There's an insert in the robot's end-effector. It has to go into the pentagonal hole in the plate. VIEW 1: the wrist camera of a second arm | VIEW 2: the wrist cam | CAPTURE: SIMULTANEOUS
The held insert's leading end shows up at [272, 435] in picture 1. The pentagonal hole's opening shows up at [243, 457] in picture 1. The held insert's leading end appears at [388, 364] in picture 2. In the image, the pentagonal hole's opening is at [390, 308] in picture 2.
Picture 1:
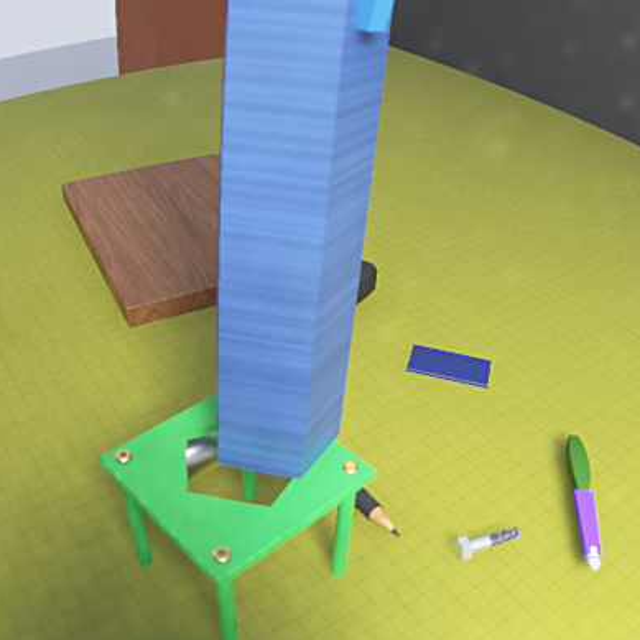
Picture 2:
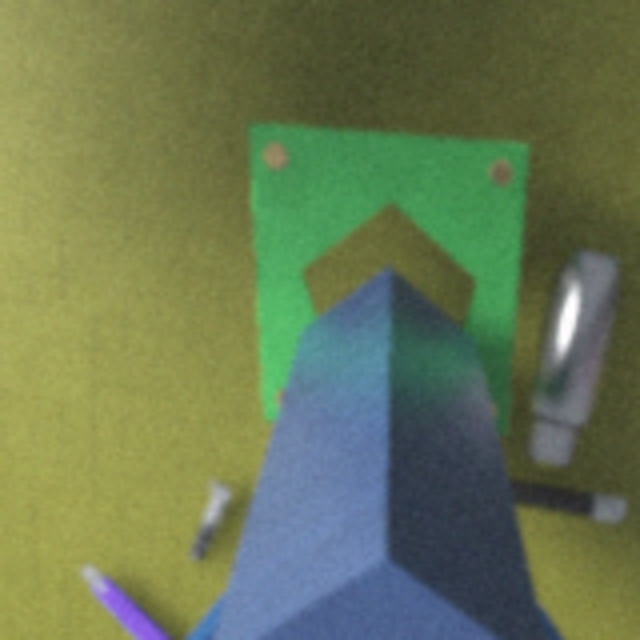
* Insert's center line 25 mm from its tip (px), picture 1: [276, 367]
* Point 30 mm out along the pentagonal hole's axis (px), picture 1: [240, 379]
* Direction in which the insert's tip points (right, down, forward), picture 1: [-0.09, 0.80, 0.59]
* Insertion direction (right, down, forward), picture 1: [-0.06, 0.76, 0.65]
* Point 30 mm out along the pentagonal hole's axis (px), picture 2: [385, 330]
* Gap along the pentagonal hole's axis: 1.8 mm
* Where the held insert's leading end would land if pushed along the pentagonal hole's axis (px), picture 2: [389, 363]
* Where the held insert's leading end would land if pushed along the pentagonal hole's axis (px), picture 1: [272, 440]
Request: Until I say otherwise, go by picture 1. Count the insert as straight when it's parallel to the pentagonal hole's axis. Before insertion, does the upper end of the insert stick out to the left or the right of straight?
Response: right
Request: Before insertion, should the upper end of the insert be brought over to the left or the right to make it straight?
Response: left
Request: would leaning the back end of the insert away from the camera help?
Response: no
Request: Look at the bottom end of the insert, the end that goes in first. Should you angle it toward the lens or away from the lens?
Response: away
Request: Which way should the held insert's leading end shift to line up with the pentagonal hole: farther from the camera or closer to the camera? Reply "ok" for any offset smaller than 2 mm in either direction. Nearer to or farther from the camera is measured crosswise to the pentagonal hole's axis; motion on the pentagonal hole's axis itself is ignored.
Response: Closer
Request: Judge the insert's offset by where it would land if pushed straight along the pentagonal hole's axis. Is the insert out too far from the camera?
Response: Yes
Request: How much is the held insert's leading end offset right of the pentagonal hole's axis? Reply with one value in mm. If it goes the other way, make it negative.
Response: 8.9
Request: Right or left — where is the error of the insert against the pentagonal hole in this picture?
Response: Right
